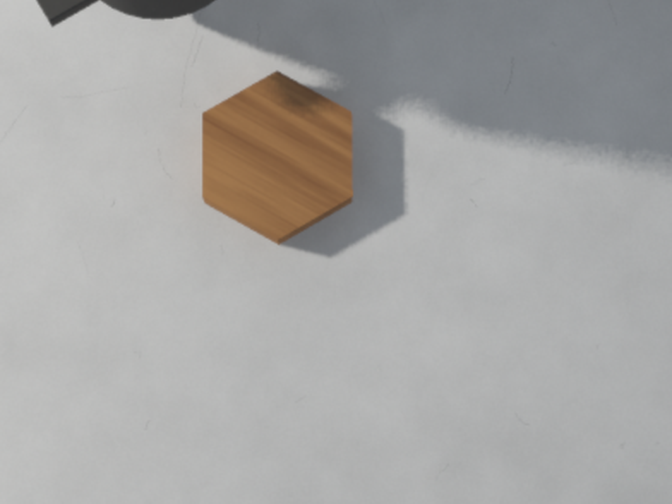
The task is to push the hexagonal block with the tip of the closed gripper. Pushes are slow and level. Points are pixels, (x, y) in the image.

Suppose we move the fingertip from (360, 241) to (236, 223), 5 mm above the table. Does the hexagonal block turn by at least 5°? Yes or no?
Yes
